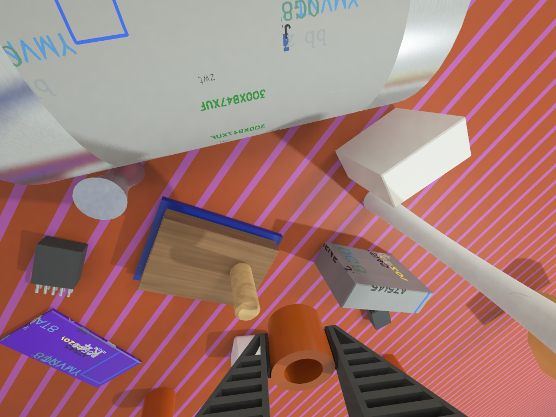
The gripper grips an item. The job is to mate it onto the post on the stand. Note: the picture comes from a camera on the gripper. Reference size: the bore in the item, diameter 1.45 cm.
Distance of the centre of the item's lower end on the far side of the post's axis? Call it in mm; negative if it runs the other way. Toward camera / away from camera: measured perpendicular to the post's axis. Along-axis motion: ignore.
-2.1
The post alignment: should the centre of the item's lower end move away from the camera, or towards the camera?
away
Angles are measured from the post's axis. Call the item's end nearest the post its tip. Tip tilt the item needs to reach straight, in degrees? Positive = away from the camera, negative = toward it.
-3°
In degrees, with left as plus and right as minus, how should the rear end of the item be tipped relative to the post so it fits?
-8°
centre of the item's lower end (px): [294, 323]
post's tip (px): [248, 313]
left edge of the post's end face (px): [238, 316]
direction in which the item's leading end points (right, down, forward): [-0.11, -0.42, 0.90]
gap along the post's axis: 14.1 mm
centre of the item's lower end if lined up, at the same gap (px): [252, 340]
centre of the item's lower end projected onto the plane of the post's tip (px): [285, 298]
